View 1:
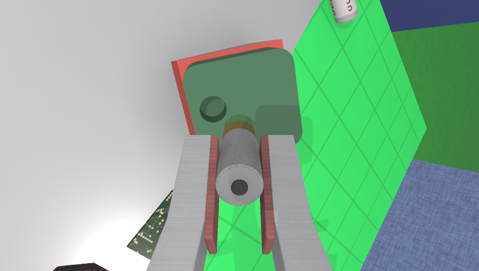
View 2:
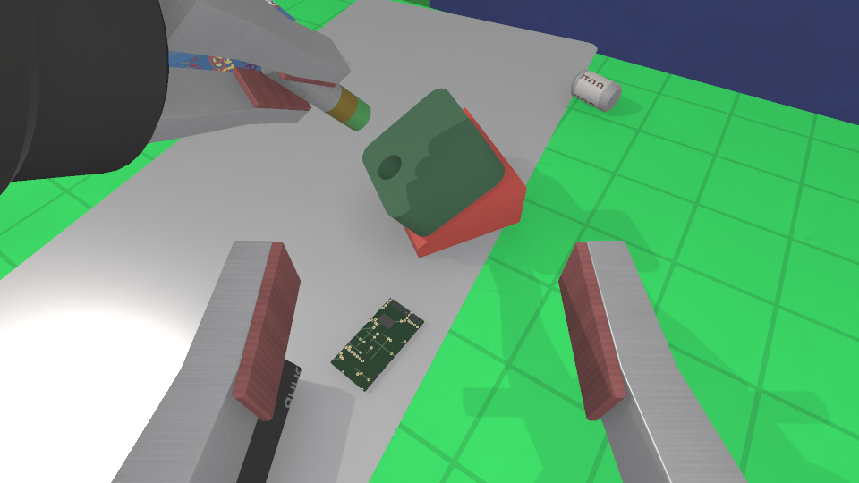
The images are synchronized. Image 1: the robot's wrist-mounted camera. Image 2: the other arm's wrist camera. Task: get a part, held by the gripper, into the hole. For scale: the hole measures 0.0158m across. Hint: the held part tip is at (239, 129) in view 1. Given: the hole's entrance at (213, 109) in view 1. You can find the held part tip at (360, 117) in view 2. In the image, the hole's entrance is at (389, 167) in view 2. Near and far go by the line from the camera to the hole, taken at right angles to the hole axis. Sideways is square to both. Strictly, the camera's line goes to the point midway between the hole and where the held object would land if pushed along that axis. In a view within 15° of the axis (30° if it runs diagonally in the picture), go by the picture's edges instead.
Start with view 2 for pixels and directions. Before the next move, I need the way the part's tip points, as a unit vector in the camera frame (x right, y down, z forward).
[0.59, 0.26, 0.77]

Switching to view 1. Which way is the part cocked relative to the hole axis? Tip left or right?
right

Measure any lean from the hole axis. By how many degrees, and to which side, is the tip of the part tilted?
7° to the right

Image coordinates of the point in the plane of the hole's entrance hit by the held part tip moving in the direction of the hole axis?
(230, 109)

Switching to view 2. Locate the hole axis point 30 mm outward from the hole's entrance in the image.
(356, 138)

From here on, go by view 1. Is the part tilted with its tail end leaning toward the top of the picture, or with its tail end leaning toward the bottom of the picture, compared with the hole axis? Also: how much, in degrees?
down, 2°

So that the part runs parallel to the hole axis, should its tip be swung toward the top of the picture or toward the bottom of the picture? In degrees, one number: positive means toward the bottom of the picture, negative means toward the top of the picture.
+2

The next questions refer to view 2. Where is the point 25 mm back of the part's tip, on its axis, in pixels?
(320, 90)

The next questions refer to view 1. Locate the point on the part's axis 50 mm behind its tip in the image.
(239, 186)

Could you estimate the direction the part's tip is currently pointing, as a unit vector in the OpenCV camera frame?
[0.00, -0.36, 0.93]

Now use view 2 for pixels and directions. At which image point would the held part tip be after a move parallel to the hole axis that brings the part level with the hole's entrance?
(404, 158)

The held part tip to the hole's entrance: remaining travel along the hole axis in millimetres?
39 mm

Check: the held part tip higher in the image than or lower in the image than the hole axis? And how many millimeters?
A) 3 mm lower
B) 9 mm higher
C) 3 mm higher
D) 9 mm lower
B
